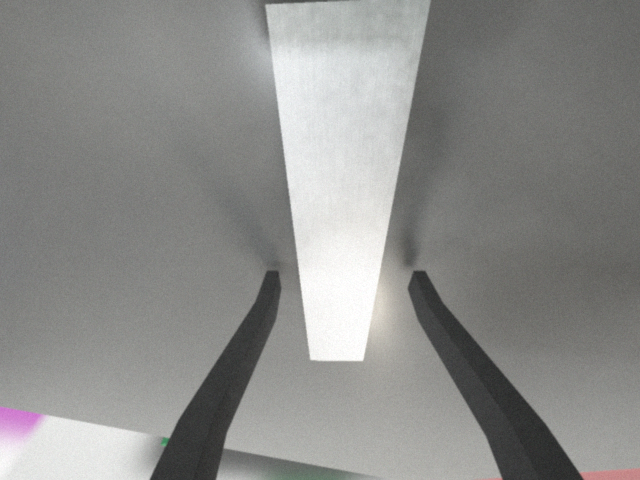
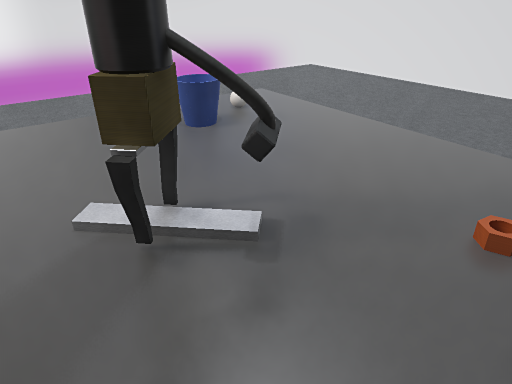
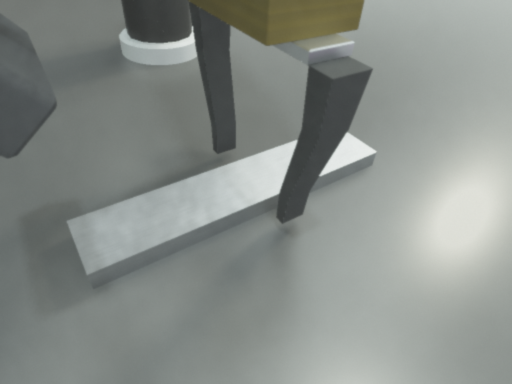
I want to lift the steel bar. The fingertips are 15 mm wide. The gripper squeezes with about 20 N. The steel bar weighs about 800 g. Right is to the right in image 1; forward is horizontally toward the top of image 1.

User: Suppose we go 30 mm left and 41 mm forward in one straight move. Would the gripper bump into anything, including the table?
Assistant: Yes
